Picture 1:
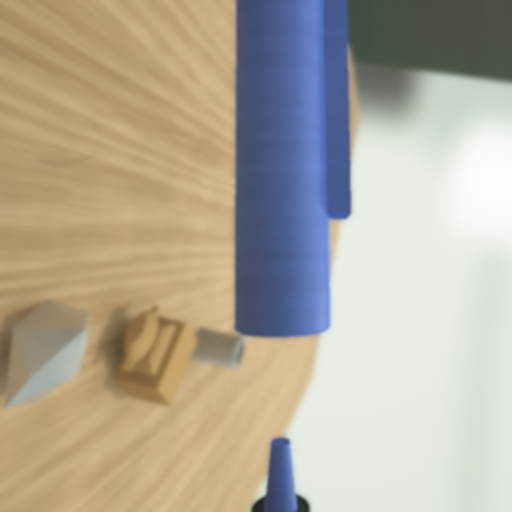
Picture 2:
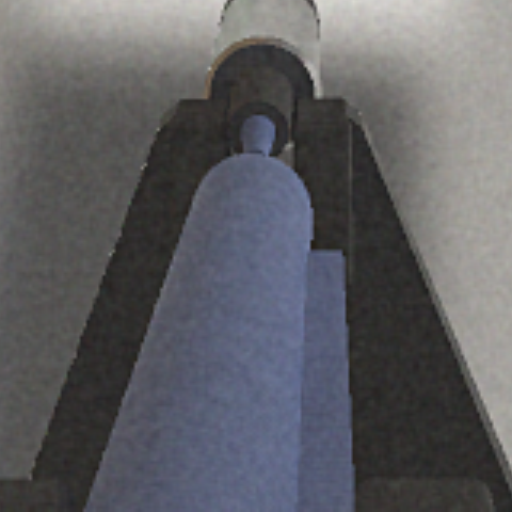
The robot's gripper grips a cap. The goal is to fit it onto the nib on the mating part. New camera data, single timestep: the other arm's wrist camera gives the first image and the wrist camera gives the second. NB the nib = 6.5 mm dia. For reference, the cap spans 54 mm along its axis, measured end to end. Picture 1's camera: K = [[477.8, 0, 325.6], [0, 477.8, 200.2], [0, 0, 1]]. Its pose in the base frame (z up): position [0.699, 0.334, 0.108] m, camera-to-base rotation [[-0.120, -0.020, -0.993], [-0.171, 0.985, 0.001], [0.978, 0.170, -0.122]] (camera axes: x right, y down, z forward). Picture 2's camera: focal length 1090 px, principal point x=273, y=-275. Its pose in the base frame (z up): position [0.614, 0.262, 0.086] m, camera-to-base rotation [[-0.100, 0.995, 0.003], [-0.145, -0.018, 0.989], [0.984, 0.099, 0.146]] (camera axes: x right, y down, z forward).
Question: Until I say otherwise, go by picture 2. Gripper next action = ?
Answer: Swing the cap's back end 5° further from the camera, pivoting on its leading end. Then slide it straight on.
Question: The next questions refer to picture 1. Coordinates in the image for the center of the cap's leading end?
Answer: x=283, y=330
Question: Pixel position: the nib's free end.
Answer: x=280, y=441
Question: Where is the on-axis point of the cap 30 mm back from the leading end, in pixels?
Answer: x=281, y=38
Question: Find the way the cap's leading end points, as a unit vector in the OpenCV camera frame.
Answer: [0.02, 0.99, -0.12]
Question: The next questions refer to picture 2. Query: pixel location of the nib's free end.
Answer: x=255, y=159
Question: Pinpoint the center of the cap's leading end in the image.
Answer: x=252, y=213
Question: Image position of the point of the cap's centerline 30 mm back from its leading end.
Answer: x=214, y=416
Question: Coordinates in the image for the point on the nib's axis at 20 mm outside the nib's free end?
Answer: x=242, y=272
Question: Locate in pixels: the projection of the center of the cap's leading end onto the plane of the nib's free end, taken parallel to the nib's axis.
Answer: x=257, y=159
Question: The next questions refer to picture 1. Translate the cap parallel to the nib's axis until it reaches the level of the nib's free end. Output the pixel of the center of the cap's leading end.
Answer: x=282, y=441
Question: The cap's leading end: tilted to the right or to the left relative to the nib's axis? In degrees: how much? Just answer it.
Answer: 0°
